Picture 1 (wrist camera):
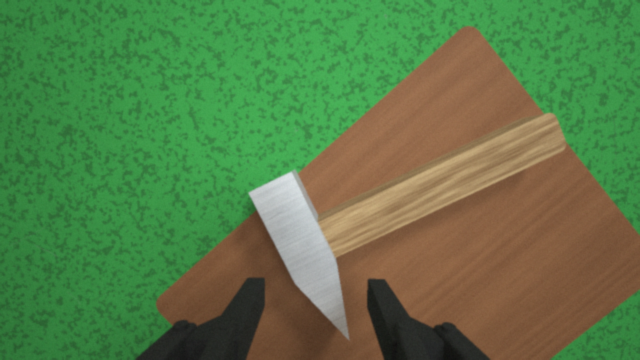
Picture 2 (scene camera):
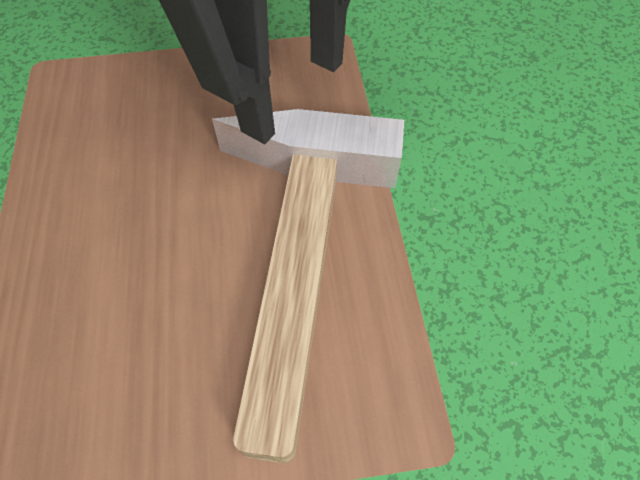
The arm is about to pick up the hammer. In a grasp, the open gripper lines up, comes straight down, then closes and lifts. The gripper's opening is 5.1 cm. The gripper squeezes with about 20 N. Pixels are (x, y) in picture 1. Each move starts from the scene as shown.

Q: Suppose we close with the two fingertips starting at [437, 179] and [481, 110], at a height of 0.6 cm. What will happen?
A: A finger hits the hammer on the way in.

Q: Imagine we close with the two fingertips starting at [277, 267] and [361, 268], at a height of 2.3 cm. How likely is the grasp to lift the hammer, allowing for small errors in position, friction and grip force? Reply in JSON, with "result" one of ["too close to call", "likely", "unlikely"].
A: {"result": "likely"}

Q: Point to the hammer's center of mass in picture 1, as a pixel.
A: [315, 235]

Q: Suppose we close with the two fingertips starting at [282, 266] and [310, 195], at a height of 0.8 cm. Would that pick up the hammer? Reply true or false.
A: false

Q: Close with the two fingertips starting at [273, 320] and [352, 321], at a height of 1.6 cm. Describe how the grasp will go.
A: It swings in the fingers, since they grip too far from its center of mass.
